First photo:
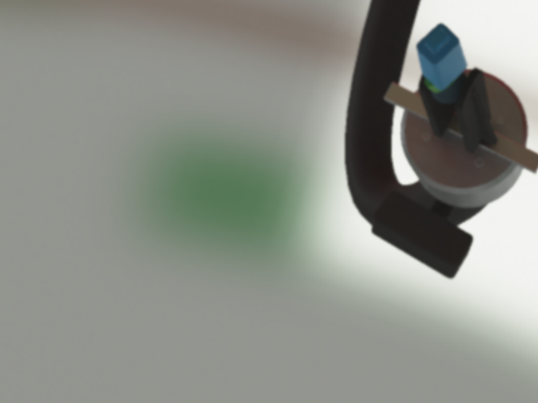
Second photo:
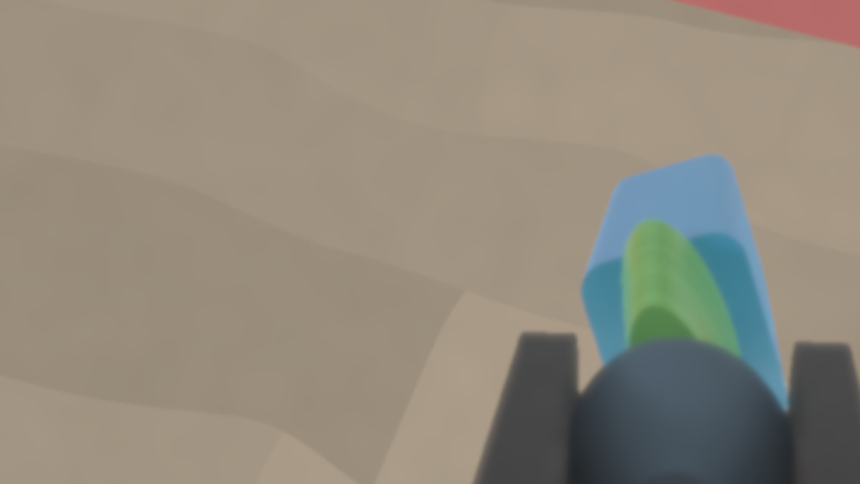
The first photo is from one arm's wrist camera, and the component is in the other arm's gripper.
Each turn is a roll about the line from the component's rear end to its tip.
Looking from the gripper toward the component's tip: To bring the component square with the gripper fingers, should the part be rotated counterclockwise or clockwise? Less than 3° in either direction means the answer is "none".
Clockwise

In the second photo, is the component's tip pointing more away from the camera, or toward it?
Away

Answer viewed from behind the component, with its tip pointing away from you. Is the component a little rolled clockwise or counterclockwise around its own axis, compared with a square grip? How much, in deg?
18° counterclockwise

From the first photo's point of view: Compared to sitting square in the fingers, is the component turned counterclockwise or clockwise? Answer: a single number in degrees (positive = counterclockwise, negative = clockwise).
-18

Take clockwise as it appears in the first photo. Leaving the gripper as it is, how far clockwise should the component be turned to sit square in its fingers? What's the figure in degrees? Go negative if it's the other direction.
-18
